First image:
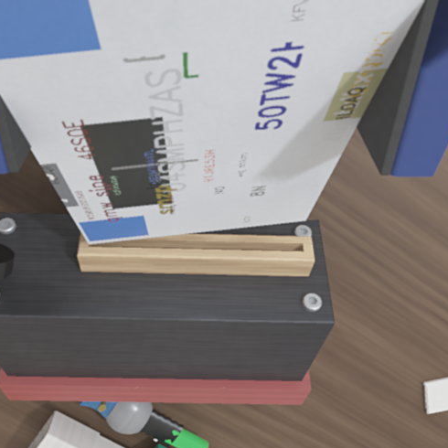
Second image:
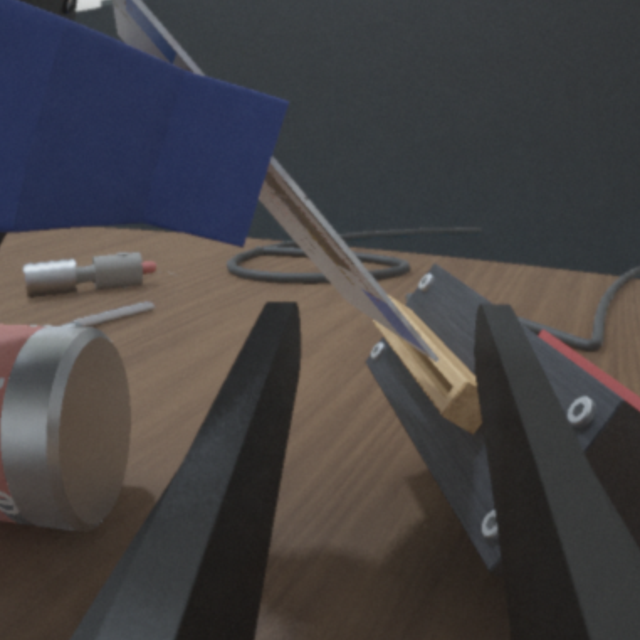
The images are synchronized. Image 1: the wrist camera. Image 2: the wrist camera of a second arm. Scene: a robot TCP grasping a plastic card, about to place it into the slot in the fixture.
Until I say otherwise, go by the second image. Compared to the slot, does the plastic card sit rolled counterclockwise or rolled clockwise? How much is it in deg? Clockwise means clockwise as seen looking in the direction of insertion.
counterclockwise, 7°
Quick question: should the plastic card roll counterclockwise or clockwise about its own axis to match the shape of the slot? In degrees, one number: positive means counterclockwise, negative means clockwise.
-7
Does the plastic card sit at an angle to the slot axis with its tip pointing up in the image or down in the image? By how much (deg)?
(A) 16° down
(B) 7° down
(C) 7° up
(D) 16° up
A
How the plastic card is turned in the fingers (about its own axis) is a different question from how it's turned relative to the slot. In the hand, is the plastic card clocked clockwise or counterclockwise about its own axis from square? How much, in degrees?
counterclockwise, 7°
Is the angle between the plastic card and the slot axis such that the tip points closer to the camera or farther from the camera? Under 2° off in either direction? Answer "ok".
farther
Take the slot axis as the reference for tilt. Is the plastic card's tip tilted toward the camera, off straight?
No.
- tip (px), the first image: (197, 230)
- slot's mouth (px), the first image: (196, 245)
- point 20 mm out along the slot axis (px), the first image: (199, 194)
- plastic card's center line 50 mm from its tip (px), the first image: (198, 120)
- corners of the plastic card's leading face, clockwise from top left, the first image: (94, 240), (299, 218), (300, 221), (94, 243)
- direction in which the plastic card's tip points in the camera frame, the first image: [0.01, 0.29, 0.96]
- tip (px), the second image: (385, 326)
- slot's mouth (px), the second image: (409, 343)
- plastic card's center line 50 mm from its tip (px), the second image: (232, 144)
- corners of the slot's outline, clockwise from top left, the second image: (383, 304), (453, 386), (445, 398), (377, 313)
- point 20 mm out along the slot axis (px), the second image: (334, 296)
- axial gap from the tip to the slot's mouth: 7 mm
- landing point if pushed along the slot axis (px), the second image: (410, 341)
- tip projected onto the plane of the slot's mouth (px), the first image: (196, 246)
